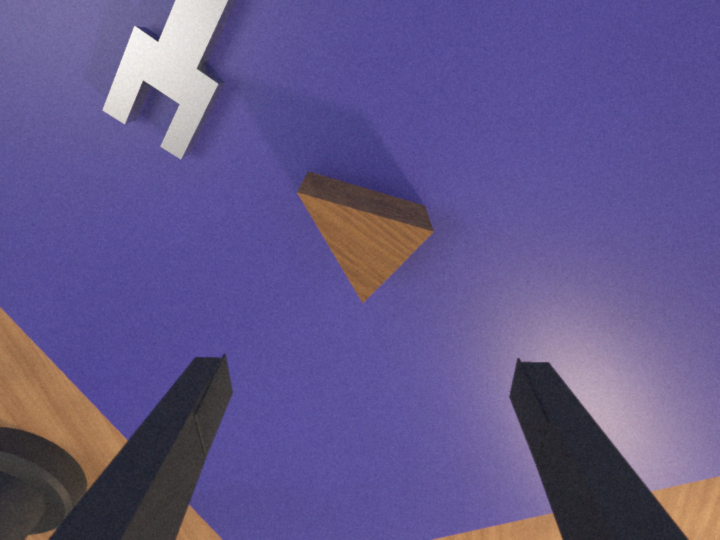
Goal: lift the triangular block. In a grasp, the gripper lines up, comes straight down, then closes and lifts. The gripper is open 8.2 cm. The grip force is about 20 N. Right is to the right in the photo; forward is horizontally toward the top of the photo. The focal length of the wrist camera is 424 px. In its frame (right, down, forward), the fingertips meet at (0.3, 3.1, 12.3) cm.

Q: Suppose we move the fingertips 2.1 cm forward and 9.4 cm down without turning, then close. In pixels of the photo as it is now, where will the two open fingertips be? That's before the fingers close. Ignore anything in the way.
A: (284, 202) and (461, 203)

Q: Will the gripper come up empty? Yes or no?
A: No

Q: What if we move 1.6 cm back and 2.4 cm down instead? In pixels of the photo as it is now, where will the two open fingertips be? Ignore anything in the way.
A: (256, 361) and (485, 364)

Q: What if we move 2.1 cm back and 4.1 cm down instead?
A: (267, 345) and (473, 348)
